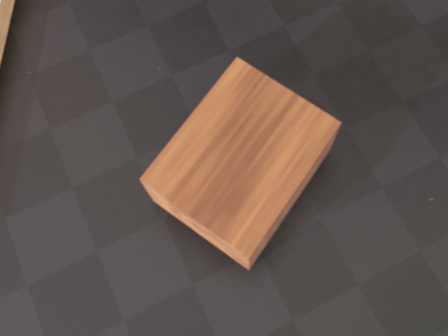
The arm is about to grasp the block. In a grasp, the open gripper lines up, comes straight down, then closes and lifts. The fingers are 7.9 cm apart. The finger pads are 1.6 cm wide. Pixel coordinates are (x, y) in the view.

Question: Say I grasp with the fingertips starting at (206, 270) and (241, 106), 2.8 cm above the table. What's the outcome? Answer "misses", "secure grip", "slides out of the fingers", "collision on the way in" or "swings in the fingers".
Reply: collision on the way in
